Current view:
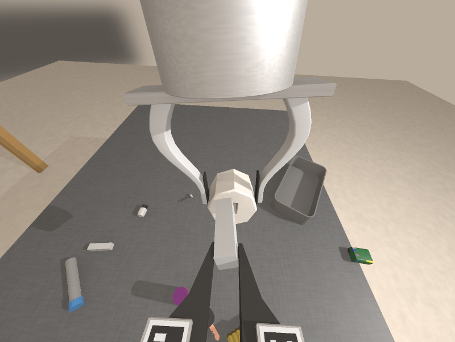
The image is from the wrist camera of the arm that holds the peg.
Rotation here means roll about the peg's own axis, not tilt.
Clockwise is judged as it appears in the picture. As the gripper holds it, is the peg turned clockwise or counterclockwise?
counterclockwise
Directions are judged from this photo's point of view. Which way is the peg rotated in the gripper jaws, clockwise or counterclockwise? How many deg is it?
14 degrees counterclockwise
